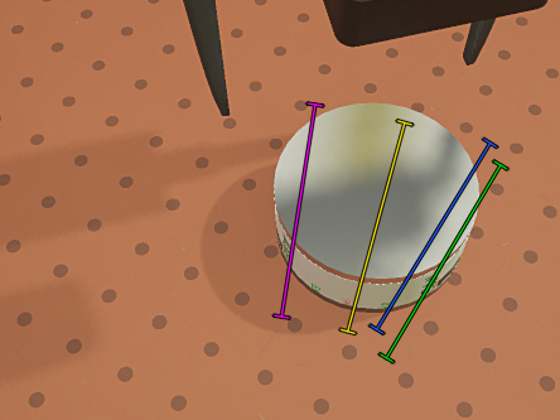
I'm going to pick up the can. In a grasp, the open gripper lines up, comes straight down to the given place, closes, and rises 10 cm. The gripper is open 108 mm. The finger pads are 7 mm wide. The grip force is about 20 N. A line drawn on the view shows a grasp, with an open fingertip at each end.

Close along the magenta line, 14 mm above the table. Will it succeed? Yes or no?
No
